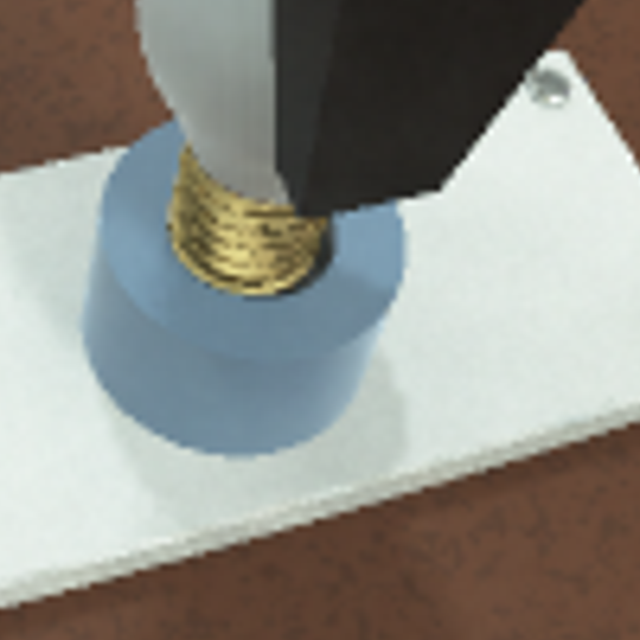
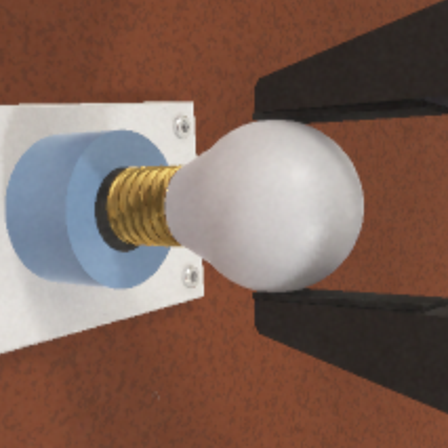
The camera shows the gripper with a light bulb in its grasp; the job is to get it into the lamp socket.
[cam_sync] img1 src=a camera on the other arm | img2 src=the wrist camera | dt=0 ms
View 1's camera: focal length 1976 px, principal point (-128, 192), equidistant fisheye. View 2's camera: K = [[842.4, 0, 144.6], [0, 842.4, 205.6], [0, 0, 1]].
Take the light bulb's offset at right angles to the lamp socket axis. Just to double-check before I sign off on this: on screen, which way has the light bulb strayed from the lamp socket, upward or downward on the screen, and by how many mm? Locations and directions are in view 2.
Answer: Upward, 0.6 mm
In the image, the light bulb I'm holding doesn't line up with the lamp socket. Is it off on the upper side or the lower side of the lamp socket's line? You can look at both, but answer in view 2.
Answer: upper
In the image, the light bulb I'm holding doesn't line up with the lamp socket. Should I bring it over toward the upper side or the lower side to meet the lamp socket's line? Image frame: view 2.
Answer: lower
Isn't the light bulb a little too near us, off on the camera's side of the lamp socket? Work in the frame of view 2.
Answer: No
